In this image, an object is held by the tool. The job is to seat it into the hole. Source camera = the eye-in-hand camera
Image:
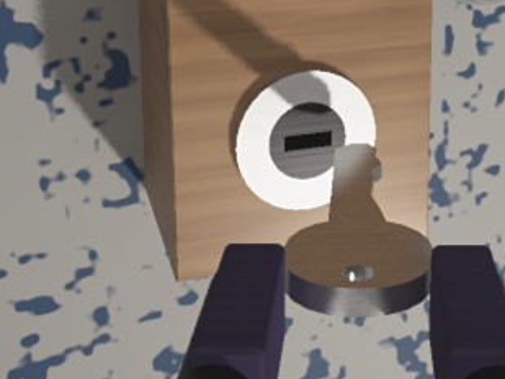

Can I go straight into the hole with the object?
Not yet. Swing the object's tail end 20 degrees right, pivoting on its tip. Shift the object 7 mm left. Then guide it straight in.
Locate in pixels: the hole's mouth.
(307, 141)
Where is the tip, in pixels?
(360, 150)
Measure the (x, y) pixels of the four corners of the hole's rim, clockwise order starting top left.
(283, 136), (331, 130), (331, 145), (284, 151)
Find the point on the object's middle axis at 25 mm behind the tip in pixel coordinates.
(359, 208)
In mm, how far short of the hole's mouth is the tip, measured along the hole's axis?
8 mm
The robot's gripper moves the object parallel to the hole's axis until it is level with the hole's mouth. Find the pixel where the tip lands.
(345, 134)
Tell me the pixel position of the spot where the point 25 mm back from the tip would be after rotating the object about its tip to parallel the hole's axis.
(417, 206)
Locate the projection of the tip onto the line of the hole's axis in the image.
(321, 156)
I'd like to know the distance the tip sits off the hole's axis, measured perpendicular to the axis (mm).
7 mm
